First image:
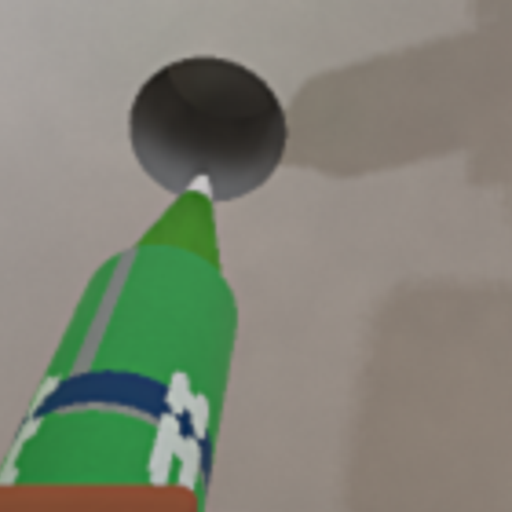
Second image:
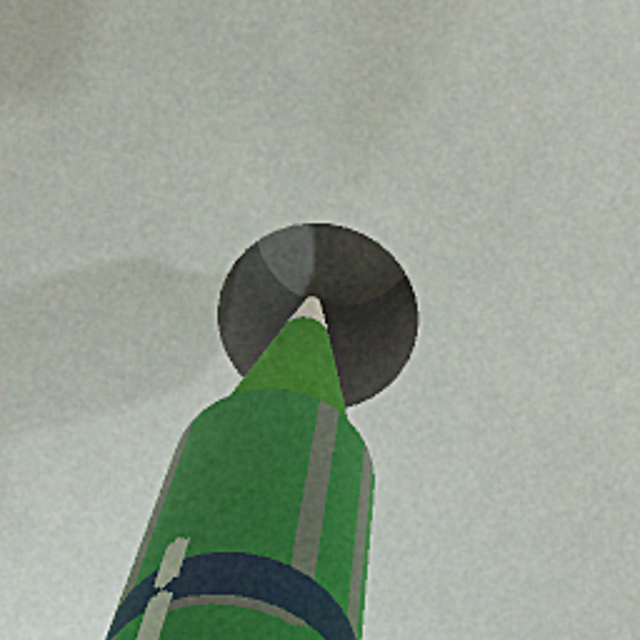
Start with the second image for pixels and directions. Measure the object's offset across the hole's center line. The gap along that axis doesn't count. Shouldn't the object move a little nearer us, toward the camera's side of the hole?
No

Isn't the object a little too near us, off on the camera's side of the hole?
Yes

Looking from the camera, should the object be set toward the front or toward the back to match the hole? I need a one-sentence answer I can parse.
It should be set toward the back.

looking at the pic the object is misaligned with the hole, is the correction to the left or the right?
to the right

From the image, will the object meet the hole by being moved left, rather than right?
No

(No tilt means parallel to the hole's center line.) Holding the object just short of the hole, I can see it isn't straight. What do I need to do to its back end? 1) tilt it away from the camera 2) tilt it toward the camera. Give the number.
2

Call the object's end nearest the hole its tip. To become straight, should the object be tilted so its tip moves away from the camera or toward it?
It should be tilted so its tip moves away from the camera.

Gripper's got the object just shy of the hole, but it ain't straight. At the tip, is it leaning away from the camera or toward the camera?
Toward
